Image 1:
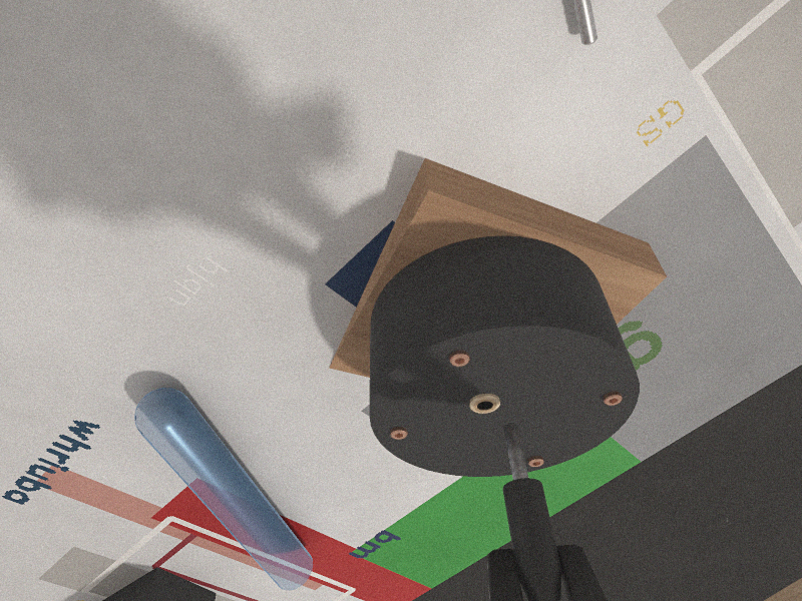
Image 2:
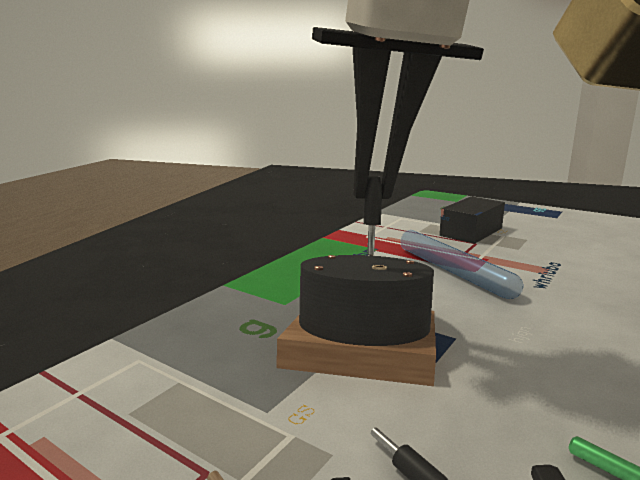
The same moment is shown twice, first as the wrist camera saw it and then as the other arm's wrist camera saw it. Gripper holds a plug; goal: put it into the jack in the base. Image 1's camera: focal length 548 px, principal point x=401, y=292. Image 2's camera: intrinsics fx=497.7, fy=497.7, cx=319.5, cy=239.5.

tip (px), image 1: x=510, y=425
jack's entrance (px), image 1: x=485, y=405
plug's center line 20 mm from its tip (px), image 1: x=523, y=494
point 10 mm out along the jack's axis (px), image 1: x=490, y=436
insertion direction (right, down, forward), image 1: [-0.03, -0.70, 0.71]
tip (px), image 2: x=370, y=254
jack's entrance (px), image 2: x=379, y=266
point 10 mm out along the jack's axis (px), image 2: x=380, y=249
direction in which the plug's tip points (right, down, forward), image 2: [-0.03, 0.99, 0.13]
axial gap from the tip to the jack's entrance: 7.0 mm
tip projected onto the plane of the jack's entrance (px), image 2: x=370, y=266
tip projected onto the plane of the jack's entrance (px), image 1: x=506, y=403

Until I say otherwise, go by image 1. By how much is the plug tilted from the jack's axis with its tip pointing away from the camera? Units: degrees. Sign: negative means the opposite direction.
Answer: 0

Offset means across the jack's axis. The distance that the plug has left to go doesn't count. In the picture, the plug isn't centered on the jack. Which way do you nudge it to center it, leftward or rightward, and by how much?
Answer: Leftward, 6.0 mm

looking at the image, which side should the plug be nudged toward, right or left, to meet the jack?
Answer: left

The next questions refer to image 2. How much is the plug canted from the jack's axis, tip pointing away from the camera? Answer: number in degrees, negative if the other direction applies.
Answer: 0

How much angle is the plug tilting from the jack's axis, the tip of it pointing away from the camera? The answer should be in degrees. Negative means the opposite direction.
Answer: 0

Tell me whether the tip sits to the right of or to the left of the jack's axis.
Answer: left

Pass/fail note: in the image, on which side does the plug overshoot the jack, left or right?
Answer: Left
